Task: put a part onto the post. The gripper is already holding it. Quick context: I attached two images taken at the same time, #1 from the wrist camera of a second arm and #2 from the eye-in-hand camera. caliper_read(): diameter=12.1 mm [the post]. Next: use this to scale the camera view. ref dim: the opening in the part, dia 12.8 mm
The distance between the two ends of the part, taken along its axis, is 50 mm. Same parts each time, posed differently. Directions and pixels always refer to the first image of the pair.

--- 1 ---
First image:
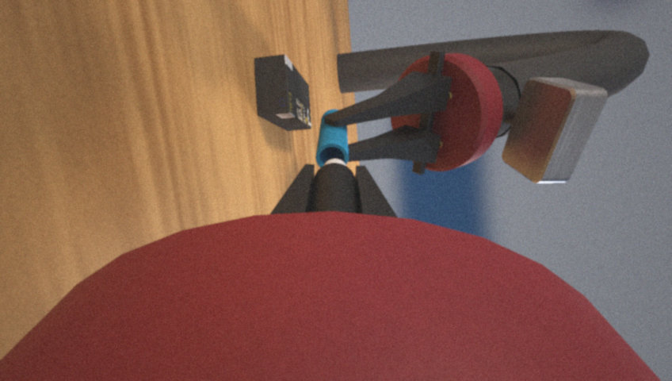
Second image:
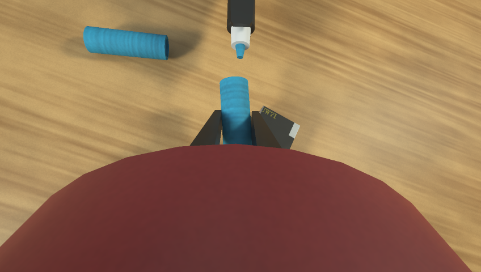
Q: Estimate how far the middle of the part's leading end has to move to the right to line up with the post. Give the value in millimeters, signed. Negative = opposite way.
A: 2
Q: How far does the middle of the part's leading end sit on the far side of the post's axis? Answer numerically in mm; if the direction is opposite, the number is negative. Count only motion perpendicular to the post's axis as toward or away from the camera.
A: 3

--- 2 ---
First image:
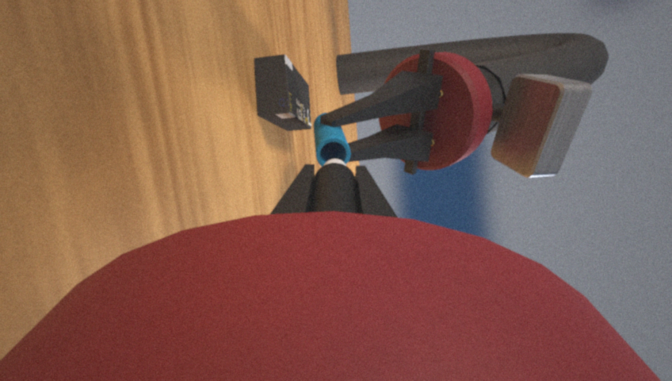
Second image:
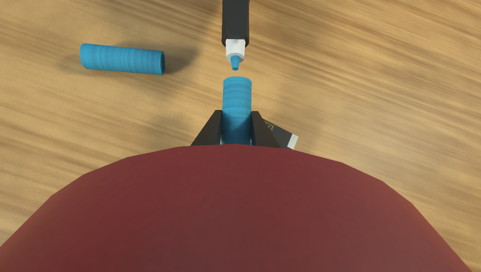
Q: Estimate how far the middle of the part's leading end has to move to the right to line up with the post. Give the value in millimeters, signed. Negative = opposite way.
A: 1
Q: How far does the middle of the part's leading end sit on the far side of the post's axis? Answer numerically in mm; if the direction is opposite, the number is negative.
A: -1

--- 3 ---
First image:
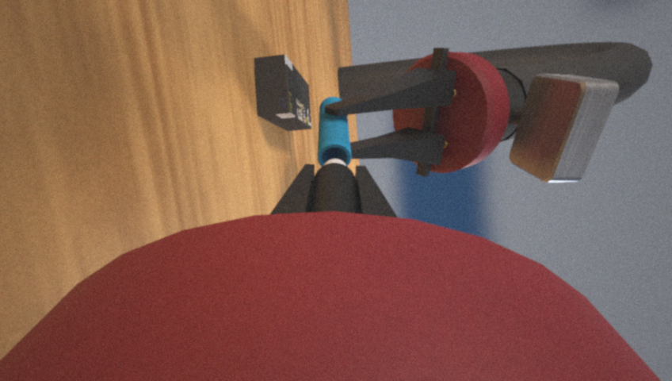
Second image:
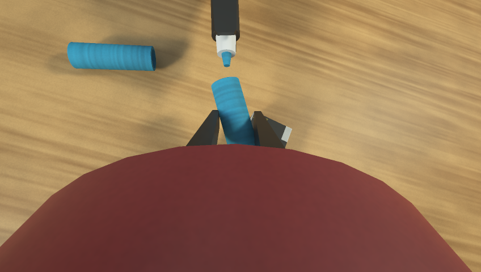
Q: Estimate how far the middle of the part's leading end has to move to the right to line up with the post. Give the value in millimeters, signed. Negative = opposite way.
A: 0
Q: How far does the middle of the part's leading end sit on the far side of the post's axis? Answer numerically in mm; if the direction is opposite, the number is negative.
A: 1

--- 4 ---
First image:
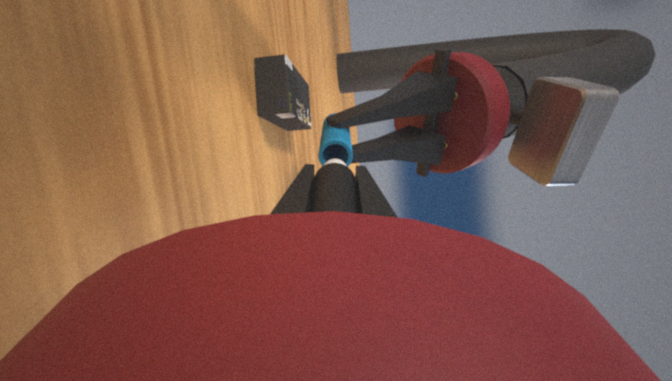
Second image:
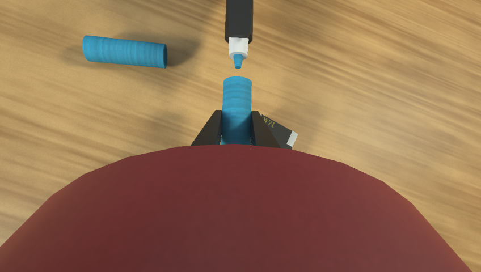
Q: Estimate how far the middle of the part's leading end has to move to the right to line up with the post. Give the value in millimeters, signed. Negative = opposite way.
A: 0
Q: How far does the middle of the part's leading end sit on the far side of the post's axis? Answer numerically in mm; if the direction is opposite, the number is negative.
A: 0

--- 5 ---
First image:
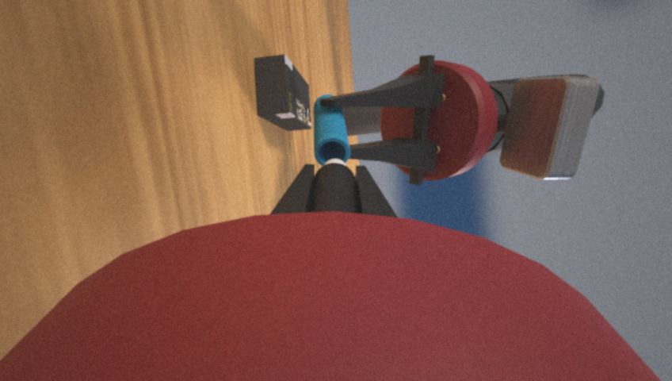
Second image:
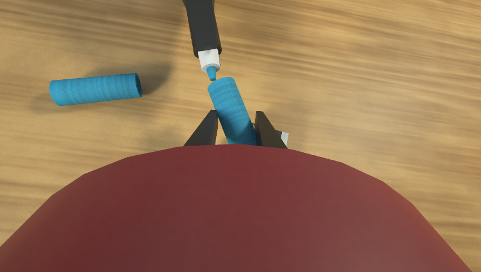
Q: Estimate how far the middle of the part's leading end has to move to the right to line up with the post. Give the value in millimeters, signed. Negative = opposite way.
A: 2
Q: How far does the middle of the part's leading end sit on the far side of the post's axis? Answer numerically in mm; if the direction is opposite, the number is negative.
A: -4

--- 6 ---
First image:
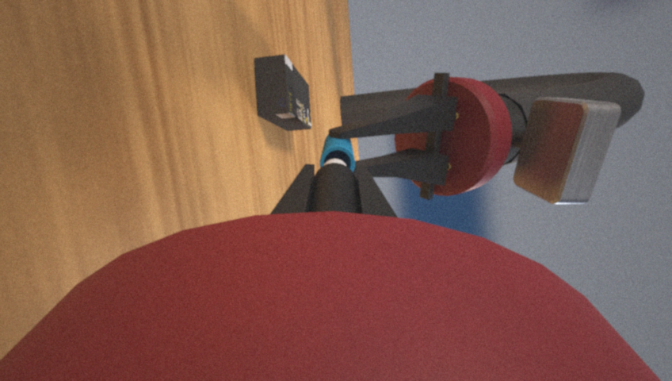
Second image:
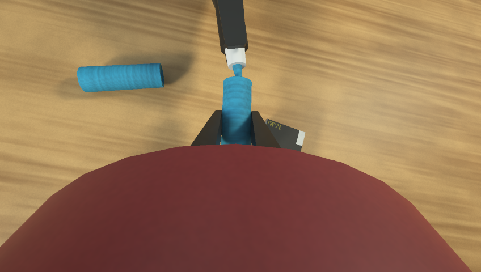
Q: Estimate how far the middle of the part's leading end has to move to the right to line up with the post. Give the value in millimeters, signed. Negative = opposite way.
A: -1
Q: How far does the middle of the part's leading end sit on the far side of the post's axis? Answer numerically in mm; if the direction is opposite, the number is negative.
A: 1
